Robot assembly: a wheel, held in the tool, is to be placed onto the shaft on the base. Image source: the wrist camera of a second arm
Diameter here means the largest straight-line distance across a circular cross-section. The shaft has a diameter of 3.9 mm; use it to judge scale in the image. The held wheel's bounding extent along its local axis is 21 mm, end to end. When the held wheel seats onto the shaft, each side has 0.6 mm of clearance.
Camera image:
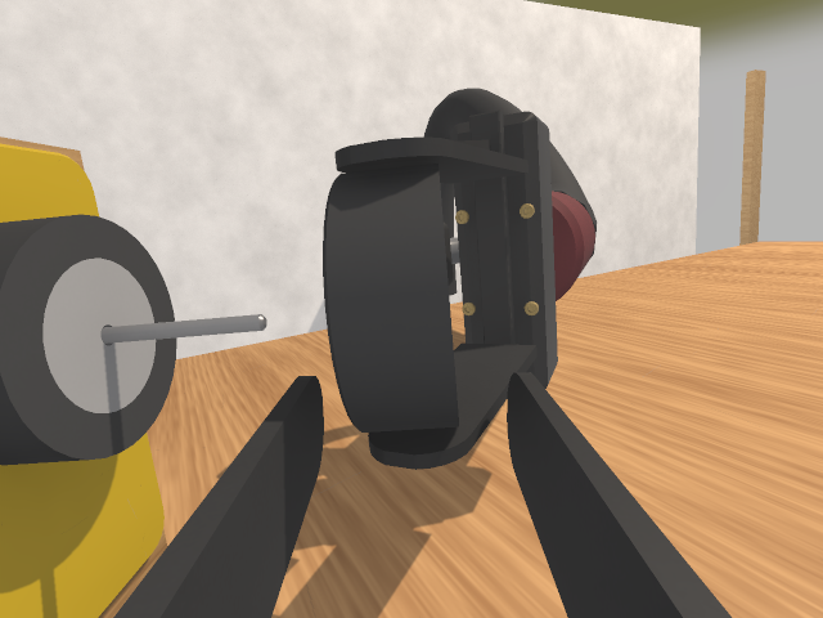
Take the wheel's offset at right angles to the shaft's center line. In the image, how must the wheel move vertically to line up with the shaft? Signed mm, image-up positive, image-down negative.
-2.6 mm

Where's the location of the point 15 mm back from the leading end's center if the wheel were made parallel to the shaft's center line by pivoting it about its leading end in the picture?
[421, 298]

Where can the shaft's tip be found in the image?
[264, 322]

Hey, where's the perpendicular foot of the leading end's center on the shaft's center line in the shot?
[358, 314]

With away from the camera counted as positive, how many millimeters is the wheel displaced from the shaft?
-1.6 mm

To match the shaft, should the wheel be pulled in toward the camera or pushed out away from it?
Pushed out

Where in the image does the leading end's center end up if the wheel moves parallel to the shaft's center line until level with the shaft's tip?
[261, 311]

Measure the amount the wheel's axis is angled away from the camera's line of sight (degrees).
79 degrees

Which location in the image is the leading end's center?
[356, 303]

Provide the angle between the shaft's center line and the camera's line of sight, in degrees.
69 degrees

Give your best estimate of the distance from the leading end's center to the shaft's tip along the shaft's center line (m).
0.0226 m
